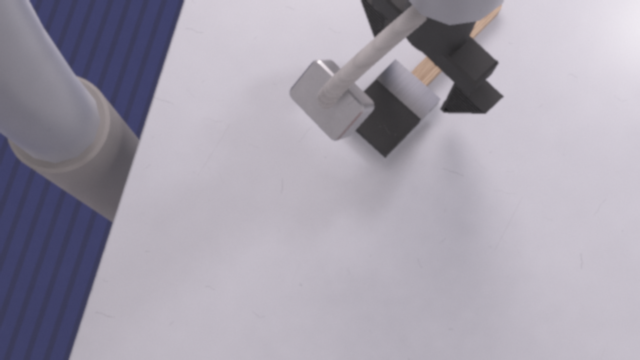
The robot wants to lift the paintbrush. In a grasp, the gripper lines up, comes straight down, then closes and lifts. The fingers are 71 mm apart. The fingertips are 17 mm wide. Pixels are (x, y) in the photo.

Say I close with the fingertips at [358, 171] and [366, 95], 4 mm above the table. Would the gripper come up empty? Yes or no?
Yes
